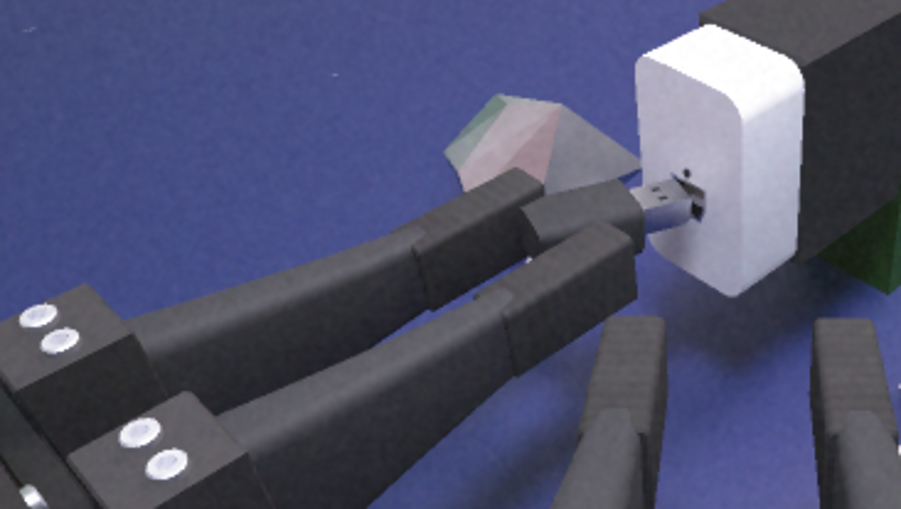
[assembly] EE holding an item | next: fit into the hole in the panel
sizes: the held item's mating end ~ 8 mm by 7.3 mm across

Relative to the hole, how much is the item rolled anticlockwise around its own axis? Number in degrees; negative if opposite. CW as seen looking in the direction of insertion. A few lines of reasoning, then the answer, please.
Across its tip, its midline runs from [683, 216] to [683, 187]
Matched to the hole, that would run from [683, 216] to [683, 187]
So it's rolled about 0°
Answer: 0
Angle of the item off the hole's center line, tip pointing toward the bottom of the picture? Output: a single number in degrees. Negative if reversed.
16
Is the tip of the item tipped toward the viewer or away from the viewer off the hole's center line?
Toward
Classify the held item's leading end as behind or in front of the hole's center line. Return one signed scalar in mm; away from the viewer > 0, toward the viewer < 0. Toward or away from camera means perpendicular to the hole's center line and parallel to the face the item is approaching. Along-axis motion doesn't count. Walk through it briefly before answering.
Tip at [683, 202], hole at [688, 199]
Gap along the axis ≈ 1.6 mm
Pushed straight in, it lands at [688, 199]
Its miss has a component of 0.1 px toward the viewer
Scale that way ≈ 2.66 px/mm
Offset = 0.1 / 2.66 = 0.0 mm
Answer: 0.0
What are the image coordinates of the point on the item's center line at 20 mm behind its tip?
[594, 224]
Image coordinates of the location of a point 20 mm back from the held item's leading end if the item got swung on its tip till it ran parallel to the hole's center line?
[612, 245]
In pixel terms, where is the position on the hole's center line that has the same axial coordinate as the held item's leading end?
[683, 202]
